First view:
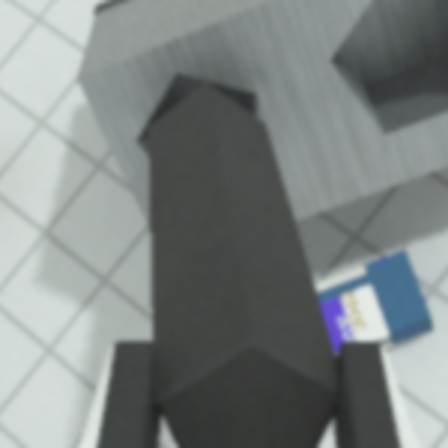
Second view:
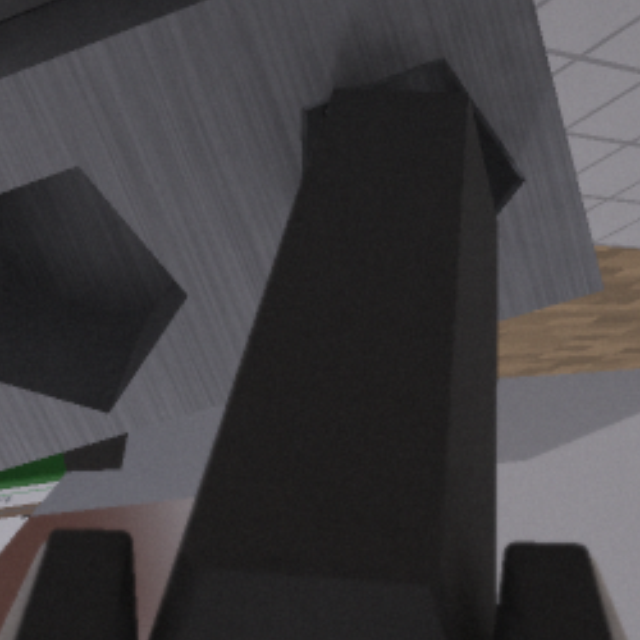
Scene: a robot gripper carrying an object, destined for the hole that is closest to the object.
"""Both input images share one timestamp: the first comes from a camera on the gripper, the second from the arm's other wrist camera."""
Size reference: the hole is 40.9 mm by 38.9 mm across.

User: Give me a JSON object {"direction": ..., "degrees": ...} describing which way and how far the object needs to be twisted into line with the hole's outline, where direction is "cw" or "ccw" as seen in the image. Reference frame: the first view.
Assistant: {"direction": "ccw", "degrees": 21}
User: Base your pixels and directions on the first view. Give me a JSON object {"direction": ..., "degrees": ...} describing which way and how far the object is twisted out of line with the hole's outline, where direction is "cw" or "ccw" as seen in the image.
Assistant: {"direction": "cw", "degrees": 21}
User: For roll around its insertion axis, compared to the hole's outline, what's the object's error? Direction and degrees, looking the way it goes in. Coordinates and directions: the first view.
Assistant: Clockwise 21°
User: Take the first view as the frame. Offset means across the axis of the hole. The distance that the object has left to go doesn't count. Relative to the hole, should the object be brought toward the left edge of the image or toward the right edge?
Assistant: It should be brought toward the left edge.
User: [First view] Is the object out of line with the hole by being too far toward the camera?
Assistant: No
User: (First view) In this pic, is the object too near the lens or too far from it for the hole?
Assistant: Too far
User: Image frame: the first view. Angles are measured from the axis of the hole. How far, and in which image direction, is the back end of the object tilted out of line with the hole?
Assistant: 3° to the right
